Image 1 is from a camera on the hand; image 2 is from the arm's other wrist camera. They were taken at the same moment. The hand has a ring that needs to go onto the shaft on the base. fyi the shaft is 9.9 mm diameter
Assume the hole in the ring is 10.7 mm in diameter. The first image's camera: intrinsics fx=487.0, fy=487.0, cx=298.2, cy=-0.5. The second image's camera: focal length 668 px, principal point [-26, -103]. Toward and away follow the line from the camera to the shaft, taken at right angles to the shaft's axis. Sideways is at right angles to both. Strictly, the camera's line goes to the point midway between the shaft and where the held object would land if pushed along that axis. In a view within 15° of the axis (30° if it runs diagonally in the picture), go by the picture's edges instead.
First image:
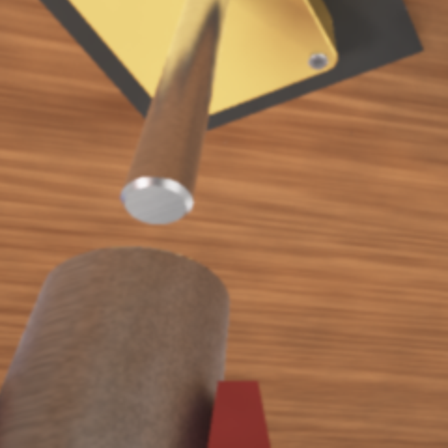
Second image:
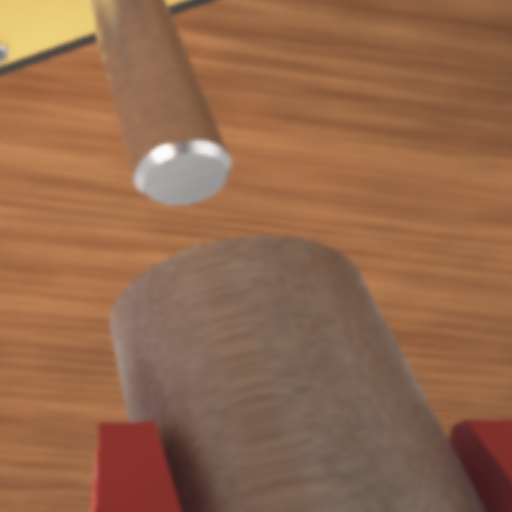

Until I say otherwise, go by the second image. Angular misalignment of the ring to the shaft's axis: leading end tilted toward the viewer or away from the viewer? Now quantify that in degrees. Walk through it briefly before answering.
Leading end at [233, 307]
10 mm back along its center line: [283, 449]
If it were straight, that would be at [282, 449]
The difference has a component of 0.1 px toward the viewer
At about 5.52 px/mm, that's 0.1 / 5.52 = 0.0 mm
Its back end leans asin(0.0 / 10) = 0° that way
Answer: 0°

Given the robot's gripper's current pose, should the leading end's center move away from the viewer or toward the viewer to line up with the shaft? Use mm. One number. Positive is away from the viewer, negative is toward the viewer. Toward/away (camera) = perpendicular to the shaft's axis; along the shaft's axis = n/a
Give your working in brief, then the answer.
The second image: leading end at [233, 307], shaft at [185, 179]
The first image: leading end at [139, 298], shaft at [155, 205]
Let g be the gap along the axis, d the offset away from the second image's camera, and s the offset to the right in the second image
s ≈ 0.4 mm
In the second image it looks 10.5 mm out along the axis: 0.83 g + 0.55 d = 10.5
In the first image it looks 0.8 mm across the axis (right is positive): 0.62 d + 0.78 s = 0.8
Solving: g = 12.1 mm, d = 0.8 mm
Answer: -0.8

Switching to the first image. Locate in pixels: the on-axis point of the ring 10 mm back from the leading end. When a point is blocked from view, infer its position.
[114, 402]

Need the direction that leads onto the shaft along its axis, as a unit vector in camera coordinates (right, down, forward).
[-0.03, -0.52, 0.85]

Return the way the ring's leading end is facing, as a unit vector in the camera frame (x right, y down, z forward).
[-0.03, -0.52, 0.86]

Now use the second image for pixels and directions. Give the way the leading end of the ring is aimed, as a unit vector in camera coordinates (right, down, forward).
[-0.03, -0.52, 0.86]

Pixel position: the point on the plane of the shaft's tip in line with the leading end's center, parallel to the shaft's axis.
[191, 182]

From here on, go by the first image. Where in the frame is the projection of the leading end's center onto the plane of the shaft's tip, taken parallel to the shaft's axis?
[161, 207]
